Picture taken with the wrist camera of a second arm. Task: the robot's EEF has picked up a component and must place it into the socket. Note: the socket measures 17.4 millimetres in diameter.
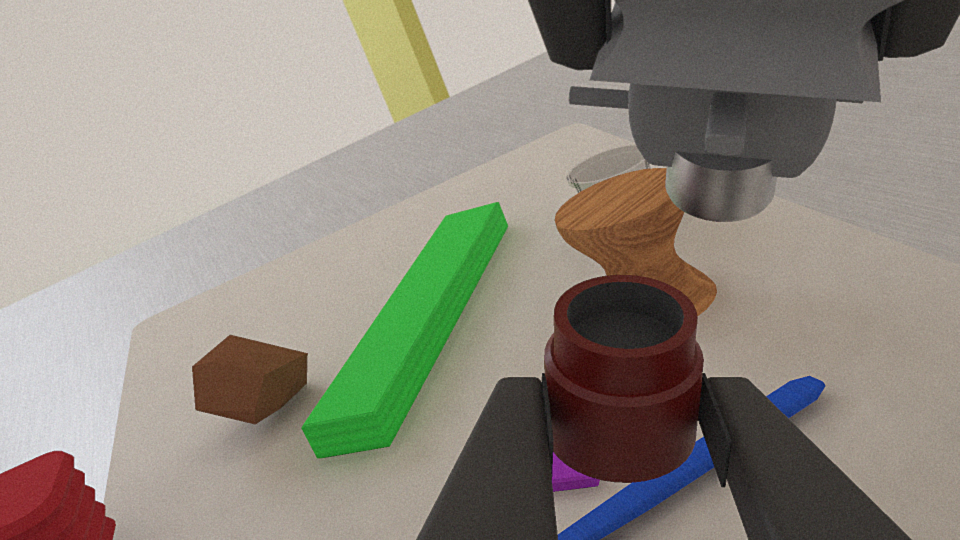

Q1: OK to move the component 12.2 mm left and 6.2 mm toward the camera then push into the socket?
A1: No. Tilt the component's rear end 8 deg away from the camera, pivoting on its tip. Then make that move, and push it straight in.

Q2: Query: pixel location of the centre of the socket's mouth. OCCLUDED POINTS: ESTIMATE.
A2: (625, 313)

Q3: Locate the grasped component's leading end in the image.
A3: (719, 190)

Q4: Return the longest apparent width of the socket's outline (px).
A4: 117 px

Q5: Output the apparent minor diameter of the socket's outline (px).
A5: 67 px

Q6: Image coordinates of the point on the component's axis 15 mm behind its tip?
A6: (730, 99)

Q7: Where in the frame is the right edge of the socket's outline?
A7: (683, 318)

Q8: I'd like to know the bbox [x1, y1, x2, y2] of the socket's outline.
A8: [567, 281, 683, 348]

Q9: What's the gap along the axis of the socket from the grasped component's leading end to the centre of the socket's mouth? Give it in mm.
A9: 18.4 mm

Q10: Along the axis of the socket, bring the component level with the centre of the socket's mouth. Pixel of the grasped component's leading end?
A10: (708, 296)
